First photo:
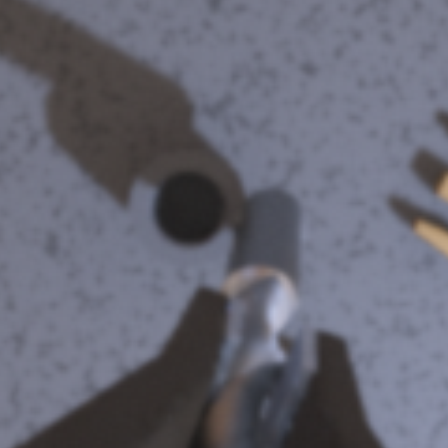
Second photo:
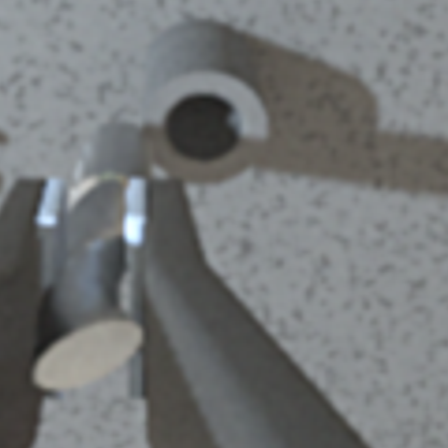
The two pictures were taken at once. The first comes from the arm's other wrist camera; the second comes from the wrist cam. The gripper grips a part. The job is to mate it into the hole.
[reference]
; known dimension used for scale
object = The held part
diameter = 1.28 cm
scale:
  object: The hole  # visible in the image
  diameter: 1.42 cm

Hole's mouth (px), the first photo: (188, 208)
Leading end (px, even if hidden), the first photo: (272, 217)
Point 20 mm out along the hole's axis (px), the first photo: (185, 216)
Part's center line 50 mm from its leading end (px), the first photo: (254, 321)
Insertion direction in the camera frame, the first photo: [-0.07, -0.18, 0.98]
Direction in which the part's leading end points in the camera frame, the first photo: [0.03, -0.41, 0.91]
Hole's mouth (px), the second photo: (204, 130)
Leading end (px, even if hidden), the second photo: (118, 153)
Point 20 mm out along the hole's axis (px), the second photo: (207, 182)
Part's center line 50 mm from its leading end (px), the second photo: (107, 228)
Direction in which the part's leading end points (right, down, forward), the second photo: [0.00, -0.26, 0.97]
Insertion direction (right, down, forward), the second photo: [0.00, -0.50, 0.87]
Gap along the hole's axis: 1.4 mm
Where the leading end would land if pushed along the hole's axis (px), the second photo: (118, 149)
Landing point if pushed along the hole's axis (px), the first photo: (271, 216)
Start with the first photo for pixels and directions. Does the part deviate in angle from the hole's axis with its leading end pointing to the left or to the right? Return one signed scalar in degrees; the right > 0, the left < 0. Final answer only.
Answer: 6
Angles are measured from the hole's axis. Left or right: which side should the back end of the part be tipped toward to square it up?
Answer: Right
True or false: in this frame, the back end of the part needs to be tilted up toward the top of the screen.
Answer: True
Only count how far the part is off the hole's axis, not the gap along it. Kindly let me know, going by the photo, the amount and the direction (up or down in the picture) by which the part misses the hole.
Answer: Down, 1.9 mm
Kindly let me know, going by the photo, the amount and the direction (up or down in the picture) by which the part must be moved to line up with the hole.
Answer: Up, 1.9 mm
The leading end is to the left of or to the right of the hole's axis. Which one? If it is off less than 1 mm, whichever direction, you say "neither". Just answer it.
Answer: Right
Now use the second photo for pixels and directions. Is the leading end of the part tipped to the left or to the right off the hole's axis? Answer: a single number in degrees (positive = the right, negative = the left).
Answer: 0
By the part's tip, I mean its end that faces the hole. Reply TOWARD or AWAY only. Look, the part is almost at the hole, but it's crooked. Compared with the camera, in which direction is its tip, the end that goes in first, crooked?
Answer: AWAY
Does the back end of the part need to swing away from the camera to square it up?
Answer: Yes
